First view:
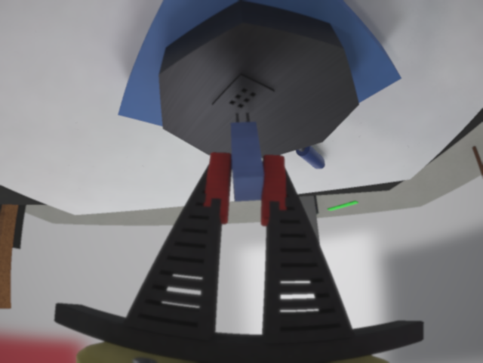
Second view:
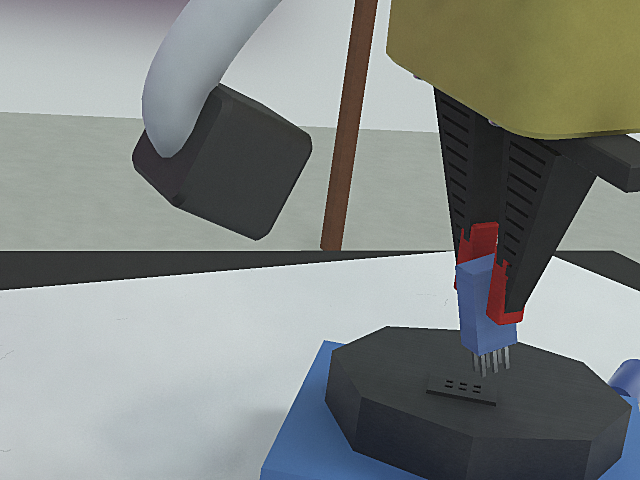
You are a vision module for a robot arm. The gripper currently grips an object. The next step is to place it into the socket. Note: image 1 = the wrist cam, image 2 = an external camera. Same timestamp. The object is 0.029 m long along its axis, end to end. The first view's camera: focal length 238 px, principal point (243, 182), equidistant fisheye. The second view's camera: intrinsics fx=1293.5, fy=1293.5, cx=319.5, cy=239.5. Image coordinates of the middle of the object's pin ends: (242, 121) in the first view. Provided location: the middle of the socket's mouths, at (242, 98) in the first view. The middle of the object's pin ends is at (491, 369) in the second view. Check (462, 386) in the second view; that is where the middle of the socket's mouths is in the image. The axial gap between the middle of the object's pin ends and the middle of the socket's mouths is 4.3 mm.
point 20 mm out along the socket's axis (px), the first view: (246, 150)
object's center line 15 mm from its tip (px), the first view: (244, 152)
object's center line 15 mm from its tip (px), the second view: (487, 316)
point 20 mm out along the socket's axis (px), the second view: (476, 311)
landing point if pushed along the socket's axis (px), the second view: (488, 385)
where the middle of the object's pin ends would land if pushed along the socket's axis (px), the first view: (241, 112)

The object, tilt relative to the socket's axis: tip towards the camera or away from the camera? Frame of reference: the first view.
away

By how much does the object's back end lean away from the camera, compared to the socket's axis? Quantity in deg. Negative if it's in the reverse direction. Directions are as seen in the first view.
-16

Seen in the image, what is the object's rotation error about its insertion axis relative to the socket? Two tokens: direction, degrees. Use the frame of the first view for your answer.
anticlockwise 35

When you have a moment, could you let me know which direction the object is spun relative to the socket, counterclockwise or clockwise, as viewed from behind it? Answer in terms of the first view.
Counterclockwise

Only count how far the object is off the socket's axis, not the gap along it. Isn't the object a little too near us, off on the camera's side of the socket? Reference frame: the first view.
No

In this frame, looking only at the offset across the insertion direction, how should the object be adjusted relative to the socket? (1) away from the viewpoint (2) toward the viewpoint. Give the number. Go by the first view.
2
